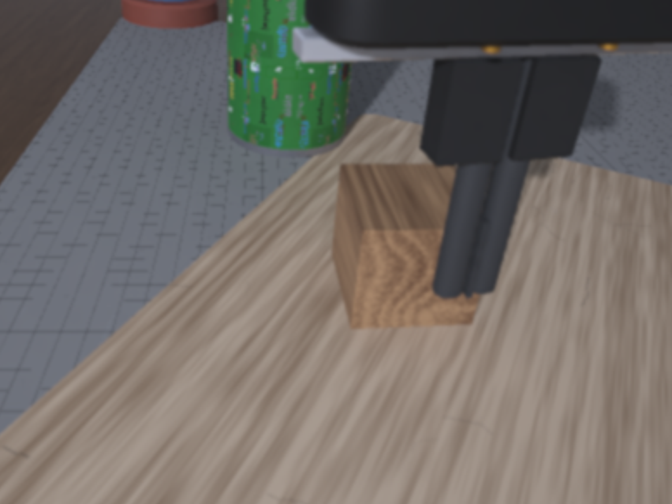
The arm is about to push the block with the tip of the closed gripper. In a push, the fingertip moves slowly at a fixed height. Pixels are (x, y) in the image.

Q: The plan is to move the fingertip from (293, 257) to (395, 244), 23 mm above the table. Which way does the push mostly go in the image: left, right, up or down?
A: right

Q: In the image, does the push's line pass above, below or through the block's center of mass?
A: Through it

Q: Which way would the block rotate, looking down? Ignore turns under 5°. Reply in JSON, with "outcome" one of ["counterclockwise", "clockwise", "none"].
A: {"outcome": "none"}
